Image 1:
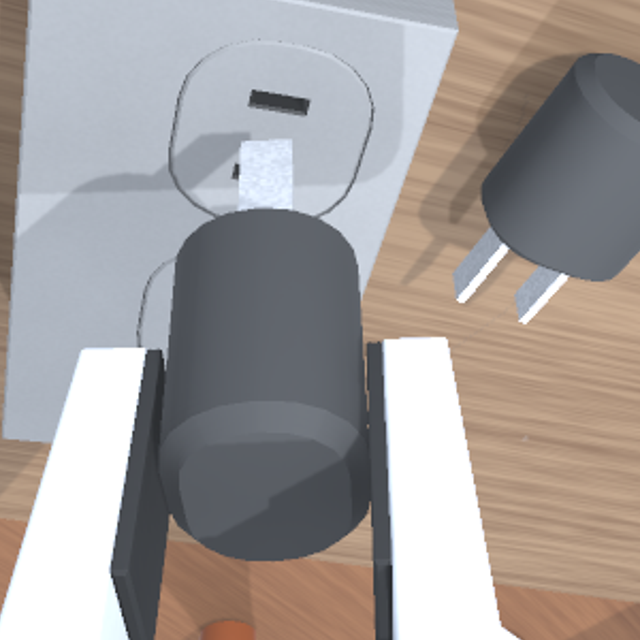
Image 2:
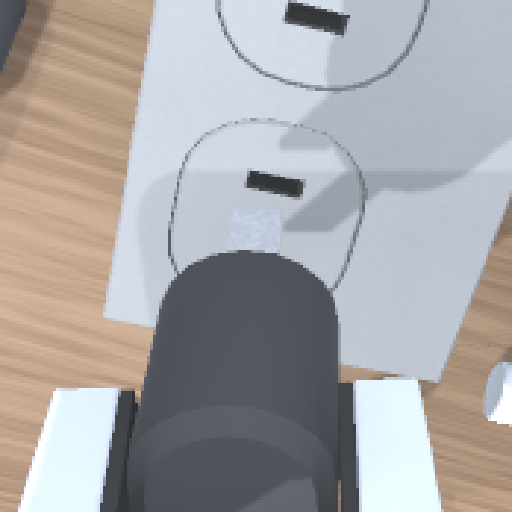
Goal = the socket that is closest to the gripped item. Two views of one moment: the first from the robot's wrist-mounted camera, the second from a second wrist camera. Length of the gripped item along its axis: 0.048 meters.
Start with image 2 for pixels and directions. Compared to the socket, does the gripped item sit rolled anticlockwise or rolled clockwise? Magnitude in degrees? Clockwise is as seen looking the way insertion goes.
Anticlockwise, 15°

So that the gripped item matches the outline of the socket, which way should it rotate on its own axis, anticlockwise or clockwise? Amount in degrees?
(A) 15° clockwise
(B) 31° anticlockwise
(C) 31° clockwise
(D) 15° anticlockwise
A

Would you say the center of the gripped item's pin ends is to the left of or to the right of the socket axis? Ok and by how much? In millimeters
Left, 0.2 mm

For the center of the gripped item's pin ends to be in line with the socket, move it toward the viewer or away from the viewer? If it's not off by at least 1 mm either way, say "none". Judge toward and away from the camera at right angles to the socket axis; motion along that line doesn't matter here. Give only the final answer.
none
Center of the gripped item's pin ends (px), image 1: (270,181)
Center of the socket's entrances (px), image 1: (270,140)
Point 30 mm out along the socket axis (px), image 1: (268,308)
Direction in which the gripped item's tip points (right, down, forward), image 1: [-0.07, -0.71, 0.70]
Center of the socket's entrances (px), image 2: (265,223)
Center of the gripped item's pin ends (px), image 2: (261,254)
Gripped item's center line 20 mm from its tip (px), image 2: (251,348)
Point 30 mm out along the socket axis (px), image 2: (251,360)
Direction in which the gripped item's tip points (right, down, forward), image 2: [-0.02, -0.59, 0.81]
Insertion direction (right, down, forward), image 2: [-0.02, -0.59, 0.81]
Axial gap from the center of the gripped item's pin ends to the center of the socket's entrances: 7.9 mm
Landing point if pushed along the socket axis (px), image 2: (264,222)
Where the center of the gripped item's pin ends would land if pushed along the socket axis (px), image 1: (271,141)
